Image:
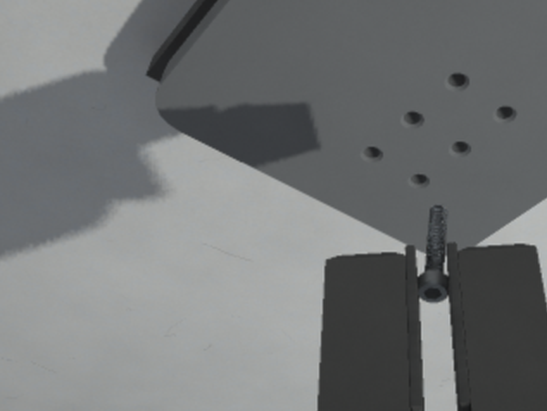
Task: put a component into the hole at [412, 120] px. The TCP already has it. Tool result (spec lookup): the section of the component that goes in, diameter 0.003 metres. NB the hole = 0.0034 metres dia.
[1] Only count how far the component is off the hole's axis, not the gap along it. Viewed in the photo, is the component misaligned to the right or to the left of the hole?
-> Right
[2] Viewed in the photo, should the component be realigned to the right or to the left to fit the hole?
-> Left
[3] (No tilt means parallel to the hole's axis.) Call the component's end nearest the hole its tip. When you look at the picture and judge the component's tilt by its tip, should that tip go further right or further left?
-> The tip should go further left.
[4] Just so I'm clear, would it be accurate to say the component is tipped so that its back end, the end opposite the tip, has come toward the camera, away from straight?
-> Yes
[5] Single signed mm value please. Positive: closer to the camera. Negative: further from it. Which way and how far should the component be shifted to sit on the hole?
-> -6.1
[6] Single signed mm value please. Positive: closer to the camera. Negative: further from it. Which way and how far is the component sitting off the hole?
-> 6.1
